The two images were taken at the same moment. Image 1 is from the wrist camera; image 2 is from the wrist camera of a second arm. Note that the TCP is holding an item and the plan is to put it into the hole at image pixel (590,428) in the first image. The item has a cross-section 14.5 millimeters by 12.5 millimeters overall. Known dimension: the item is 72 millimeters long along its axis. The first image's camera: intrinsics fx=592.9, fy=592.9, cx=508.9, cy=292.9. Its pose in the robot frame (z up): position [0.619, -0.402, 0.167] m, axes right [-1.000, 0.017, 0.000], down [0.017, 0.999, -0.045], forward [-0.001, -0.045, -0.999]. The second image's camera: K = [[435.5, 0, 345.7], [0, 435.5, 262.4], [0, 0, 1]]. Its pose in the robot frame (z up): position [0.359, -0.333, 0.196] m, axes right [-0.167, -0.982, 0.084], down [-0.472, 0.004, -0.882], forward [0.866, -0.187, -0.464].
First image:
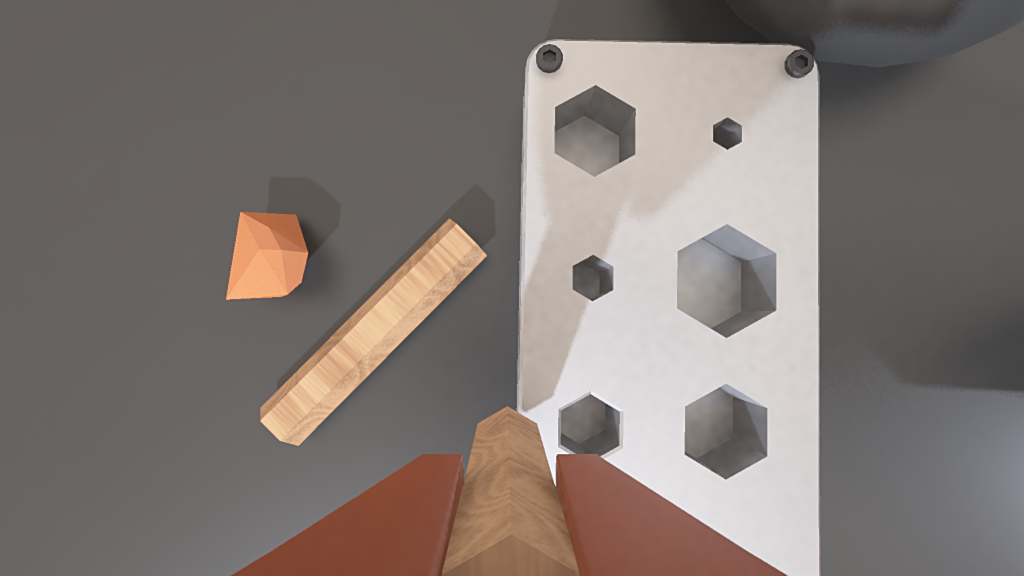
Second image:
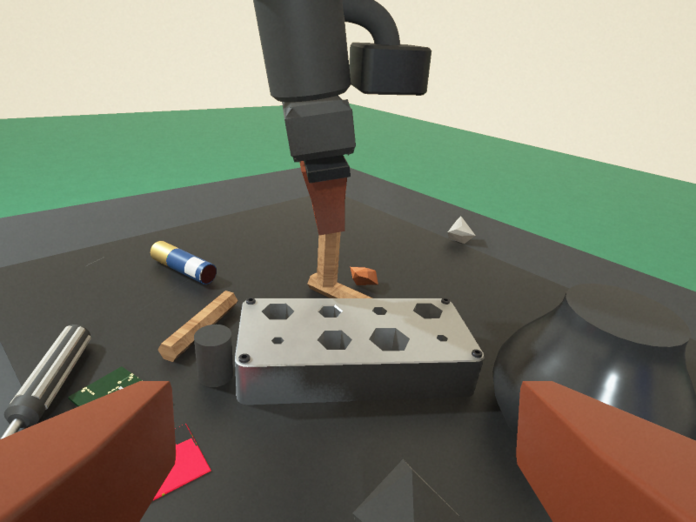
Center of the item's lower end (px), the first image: [507, 440]
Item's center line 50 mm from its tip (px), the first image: [509, 527]
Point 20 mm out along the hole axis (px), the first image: [604, 447]
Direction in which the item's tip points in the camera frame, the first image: [-0.01, 0.03, 1.00]
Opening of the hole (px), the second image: [329, 311]
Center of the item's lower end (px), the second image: [326, 282]
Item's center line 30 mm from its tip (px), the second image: [329, 244]
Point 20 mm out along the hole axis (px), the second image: [331, 285]
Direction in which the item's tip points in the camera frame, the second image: [-0.07, 0.88, 0.47]
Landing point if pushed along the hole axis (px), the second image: [325, 295]
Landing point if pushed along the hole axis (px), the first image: [507, 431]

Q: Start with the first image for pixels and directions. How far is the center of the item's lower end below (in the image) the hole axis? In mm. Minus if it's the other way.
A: +0.6

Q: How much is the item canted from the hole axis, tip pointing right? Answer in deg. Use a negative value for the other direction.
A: 0

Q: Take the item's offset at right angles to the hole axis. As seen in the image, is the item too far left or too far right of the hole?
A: Too far left

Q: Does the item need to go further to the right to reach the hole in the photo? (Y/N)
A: Y

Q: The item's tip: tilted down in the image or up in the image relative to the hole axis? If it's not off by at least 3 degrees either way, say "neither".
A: neither

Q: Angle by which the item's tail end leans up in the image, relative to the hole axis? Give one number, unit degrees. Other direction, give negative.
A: -1
